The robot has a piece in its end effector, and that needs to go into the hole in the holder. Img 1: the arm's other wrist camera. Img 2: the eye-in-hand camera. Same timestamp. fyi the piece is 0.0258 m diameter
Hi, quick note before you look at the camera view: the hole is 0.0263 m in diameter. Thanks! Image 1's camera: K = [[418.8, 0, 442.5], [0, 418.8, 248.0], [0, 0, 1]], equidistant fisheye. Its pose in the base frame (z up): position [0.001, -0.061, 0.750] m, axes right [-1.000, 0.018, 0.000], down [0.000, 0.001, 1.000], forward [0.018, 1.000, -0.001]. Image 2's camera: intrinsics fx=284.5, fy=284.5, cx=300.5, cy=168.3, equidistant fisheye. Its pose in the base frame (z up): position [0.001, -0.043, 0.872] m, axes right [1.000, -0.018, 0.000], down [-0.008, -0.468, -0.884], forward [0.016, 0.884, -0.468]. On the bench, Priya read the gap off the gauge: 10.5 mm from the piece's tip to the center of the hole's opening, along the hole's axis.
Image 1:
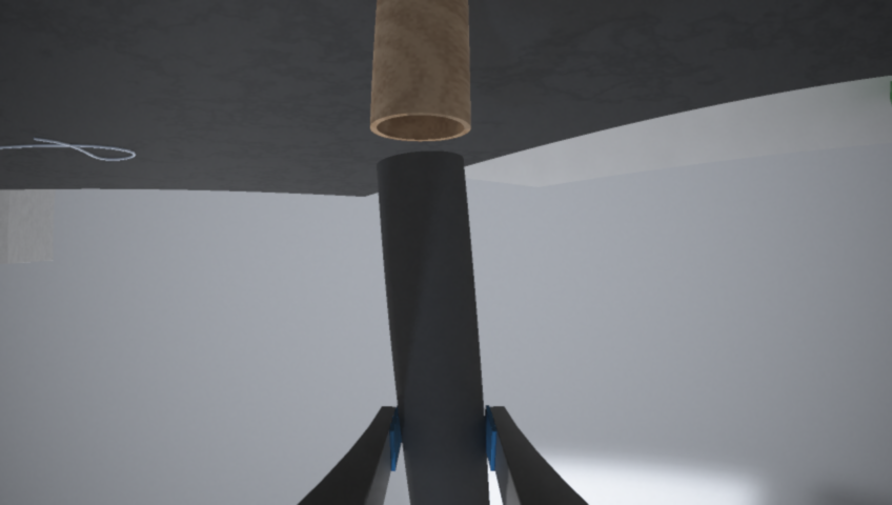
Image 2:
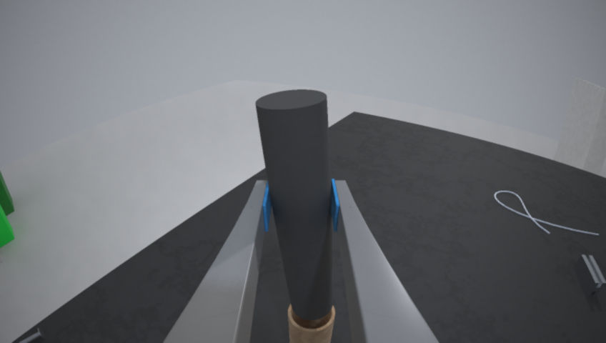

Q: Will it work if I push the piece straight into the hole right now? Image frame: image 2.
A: No. Tilt the piece's back end 5 deg right, pivoting on its tip. Then push it straight in.
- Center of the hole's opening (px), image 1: (420, 128)
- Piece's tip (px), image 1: (420, 162)
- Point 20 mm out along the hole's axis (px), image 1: (419, 194)
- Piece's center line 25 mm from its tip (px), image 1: (426, 247)
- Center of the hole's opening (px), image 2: (311, 311)
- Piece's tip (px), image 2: (312, 302)
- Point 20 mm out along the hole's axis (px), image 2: (312, 293)
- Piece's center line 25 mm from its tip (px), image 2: (309, 278)
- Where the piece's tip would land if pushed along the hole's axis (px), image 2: (311, 311)
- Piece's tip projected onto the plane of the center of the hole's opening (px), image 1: (420, 128)
